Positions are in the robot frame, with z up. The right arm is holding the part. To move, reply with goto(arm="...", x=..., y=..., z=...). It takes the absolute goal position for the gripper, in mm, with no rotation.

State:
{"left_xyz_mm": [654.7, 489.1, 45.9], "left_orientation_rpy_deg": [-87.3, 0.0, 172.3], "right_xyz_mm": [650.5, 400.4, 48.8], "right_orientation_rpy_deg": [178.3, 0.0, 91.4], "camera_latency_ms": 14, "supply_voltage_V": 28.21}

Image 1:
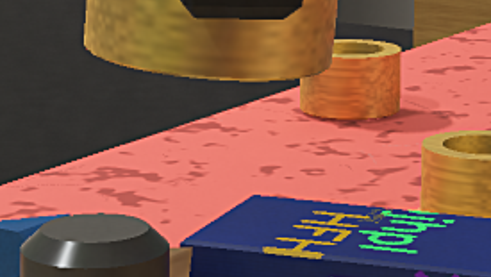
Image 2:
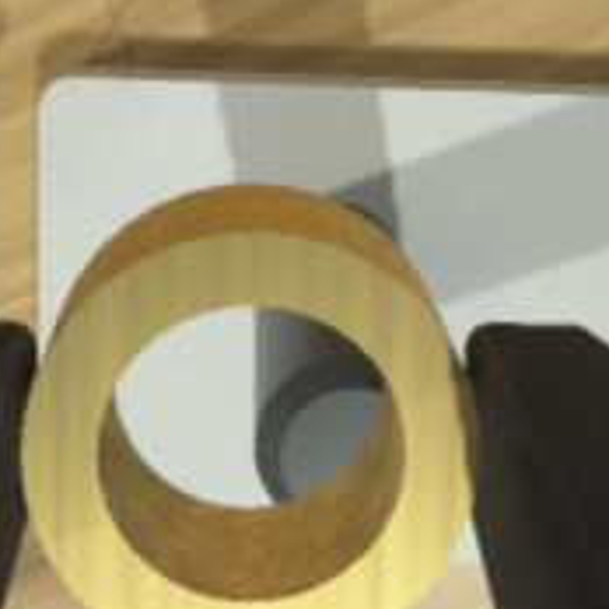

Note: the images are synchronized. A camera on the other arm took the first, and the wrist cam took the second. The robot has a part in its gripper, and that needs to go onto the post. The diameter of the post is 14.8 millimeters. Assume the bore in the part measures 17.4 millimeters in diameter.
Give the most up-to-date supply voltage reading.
28.21 V
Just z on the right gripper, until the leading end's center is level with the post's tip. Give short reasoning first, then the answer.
Now at [650.5, 400.4, 48.8]
Move by [0.0, 0.0, -15.9]
x: 650.5 + 0.0 = 650.5
y: 400.4 + 0.0 = 400.4
z: 48.8 - 15.9 = 32.9
=> goto(arm="right", x=650.5, y=400.4, z=32.9)
